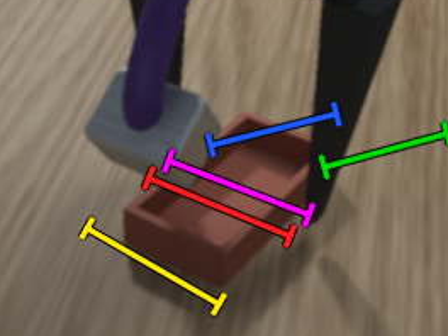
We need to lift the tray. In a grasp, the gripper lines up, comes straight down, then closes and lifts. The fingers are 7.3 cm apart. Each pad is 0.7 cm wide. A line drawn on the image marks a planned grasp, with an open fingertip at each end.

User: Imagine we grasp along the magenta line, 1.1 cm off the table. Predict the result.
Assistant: It's held firmly, and lifts cleanly.
